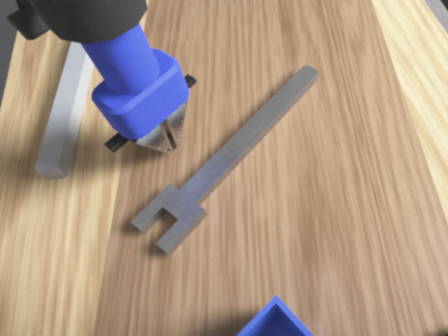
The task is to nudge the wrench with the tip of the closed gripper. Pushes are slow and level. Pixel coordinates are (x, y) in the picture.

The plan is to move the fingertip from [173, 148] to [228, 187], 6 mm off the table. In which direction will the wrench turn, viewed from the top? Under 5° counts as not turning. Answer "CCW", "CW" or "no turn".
CCW
